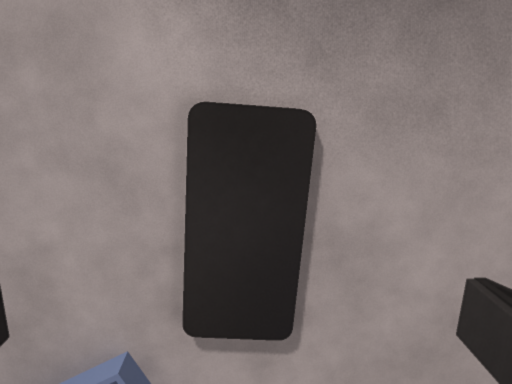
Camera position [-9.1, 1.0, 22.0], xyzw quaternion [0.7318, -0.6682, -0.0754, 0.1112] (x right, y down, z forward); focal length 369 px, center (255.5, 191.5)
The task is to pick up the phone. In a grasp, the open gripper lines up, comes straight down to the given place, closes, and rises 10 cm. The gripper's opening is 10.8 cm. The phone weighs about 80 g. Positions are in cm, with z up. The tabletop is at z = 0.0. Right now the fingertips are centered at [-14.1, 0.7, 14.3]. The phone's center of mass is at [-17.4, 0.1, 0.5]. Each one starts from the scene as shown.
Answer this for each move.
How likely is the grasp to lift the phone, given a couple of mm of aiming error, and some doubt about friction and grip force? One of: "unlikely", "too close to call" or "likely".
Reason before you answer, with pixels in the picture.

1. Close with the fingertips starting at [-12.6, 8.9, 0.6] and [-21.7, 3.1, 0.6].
Open fingertips: [98, 140] and [192, 289]
Their height above the table: 0.6 cm
Way in: a finger hits the phone at [203, 289].
Answer: unlikely

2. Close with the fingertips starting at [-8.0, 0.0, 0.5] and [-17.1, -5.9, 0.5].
Open fingertips: [262, 71] and [339, 232]
Their height above the table: 0.5 cm
Way in: clear.
The fingers overlap it by 0.4 cm from their tips.
They meet a corner or a slope.
That's too steep for friction to hold.
Answer: unlikely

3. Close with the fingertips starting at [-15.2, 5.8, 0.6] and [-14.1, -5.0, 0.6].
Open fingertips: [152, 189] and [333, 186]
Their height above the table: 0.6 cm
Way in: clear.
The fingers overlap it by 0.3 cm from their tips.
Width at the pads: 7.3 cm
Once gripped, the pads press on it head-on.
Weight: about 80 g
Center of mass: [244, 229], 2.8 cm horizontally from the middle of where it's gripped
The pads can hold that.
Answer: likely

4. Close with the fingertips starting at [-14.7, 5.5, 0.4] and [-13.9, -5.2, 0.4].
Open fingertips: [157, 180] and [337, 182]
Their height above the table: 0.4 cm
Way in: clear.
The fingers overlap it by 0.5 cm from their tips.
Width at the pads: 7.3 cm
Once gripped, the pads press on it head-on.
Weight: about 80 g
Center of mass: [244, 229], 3.1 cm horizontally from the middle of where it's gripped
The pads can hold that.
Answer: likely

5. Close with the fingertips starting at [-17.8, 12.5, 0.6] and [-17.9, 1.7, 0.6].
Open fingertips: [39, 221] and [218, 235]
Their height above the table: 0.6 cm
Way in: a finger hits the phone at [218, 249].
Answer: unlikely
